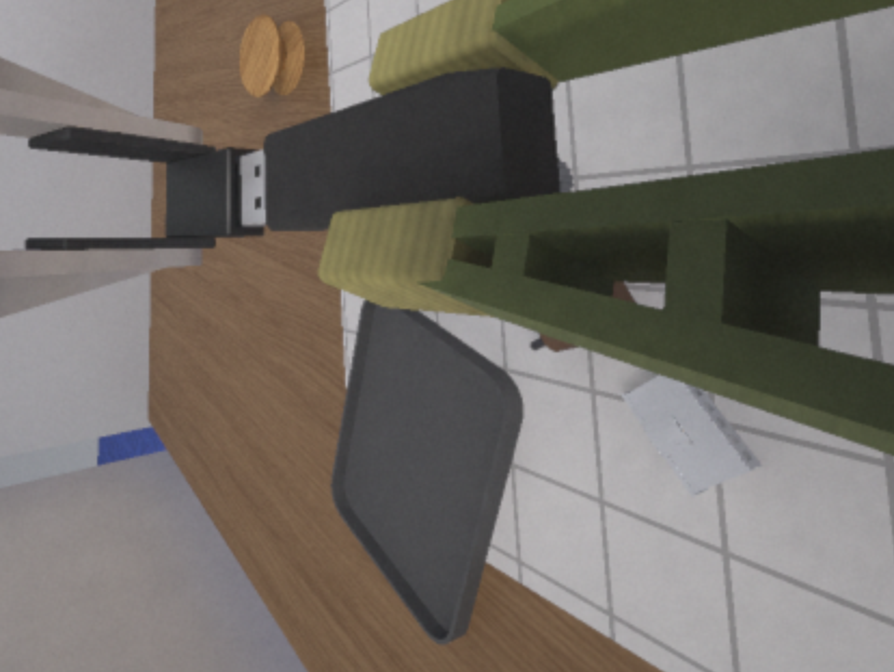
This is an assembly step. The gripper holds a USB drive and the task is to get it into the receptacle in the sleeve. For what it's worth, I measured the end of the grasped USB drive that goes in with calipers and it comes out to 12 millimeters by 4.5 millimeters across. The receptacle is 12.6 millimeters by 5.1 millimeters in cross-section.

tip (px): [252, 191]
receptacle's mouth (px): [247, 192]
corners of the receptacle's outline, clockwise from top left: [234, 155], [258, 157], [259, 228], [235, 227]
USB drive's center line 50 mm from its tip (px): [495, 142]
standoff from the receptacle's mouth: 1.4 mm
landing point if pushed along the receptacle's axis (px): [247, 191]
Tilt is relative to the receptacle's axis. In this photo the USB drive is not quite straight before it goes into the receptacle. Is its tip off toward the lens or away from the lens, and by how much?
Away from the lens, 4°
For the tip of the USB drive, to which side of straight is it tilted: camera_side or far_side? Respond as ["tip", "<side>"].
["tip", "far_side"]
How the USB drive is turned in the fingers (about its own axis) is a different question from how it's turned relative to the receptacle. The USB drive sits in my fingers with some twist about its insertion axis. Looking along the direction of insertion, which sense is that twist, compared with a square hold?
Counterclockwise
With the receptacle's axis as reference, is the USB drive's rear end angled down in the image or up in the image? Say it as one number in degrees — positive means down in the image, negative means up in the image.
-2
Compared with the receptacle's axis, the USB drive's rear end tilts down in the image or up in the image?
up
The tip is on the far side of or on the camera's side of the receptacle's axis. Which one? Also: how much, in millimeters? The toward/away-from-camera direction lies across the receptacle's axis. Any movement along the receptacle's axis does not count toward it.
far side, 0.1 mm
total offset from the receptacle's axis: 0.2 mm
